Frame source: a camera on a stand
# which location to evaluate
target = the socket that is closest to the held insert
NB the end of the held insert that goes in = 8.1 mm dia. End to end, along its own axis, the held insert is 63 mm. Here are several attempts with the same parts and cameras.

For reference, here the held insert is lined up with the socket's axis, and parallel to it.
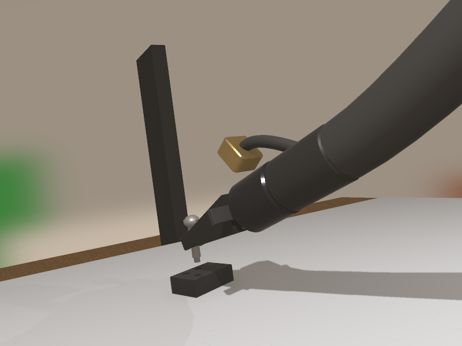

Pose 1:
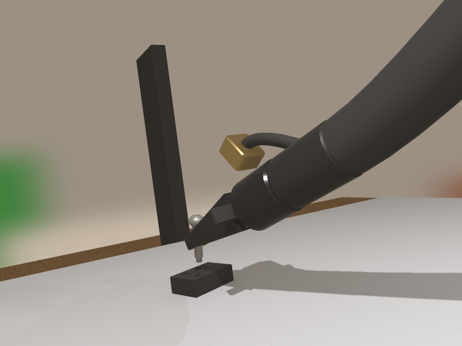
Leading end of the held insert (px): (199, 262)
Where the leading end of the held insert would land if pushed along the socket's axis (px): (200, 269)
